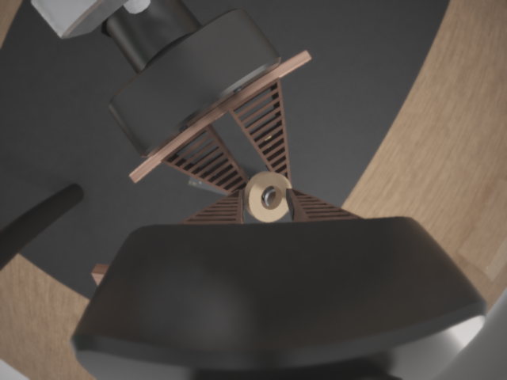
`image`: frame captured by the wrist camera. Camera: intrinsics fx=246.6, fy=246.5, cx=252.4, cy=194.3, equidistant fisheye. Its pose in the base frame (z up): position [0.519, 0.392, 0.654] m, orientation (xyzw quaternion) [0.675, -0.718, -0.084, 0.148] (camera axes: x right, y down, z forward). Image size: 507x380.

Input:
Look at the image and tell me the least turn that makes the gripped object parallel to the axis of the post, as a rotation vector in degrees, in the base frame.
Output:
[-25, 1, 3]
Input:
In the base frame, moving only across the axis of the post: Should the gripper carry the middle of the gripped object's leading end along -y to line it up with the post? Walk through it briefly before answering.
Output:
Move right ≈ 6.6 mm, along [-0.05, -1.00, 0.08]
Move toward the bottom of the picture ≈ 4.4 mm, along [-0.99, 0.05, 0.10]
y: 6.6 × -1.0 + 4.4 × 0.05 = -6.4 mm
Answer: yes
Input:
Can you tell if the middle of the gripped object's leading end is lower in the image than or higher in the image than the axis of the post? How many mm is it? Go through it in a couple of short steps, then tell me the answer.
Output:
Leading end at (265, 195), post at (275, 199)
Gap along the axis ≈ 6.8 mm
Pushed straight on, it lands at (264, 192)
Its miss has a component of 7.2 px toward the top of the picture
Scale that way ≈ 1.65 px/mm
Offset = 7.2 / 1.65 = 4.4 mm
Answer: higher, 4.4 mm
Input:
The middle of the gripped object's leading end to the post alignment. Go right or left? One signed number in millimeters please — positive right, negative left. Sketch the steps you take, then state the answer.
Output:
Leading end at (265, 195), post at (275, 199)
Gap along the axis ≈ 6.8 mm
Pushed straight on, it lands at (264, 192)
Its miss has a component of 11.2 px left
Scale that way ≈ 1.69 px/mm
Offset = 11.2 / 1.69 = 6.6 mm
Answer: 6.6
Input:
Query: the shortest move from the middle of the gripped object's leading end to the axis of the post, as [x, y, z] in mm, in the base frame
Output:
[-4.6, -6.3, 1.0]
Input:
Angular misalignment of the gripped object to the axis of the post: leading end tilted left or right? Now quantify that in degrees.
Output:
left, 25°
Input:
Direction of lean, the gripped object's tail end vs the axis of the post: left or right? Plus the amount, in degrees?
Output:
right, 25°
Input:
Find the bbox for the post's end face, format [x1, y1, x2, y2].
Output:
[267, 191, 284, 208]
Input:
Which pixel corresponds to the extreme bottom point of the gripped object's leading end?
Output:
(265, 218)
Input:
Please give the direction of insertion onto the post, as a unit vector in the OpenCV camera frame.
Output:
[-0.02, -0.23, 0.97]
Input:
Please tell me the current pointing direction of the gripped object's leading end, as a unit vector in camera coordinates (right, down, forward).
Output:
[-0.45, -0.20, 0.87]
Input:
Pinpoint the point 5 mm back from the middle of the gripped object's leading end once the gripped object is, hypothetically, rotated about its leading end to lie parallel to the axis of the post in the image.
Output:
(266, 197)
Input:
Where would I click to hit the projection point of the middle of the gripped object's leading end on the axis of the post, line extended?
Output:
(277, 202)
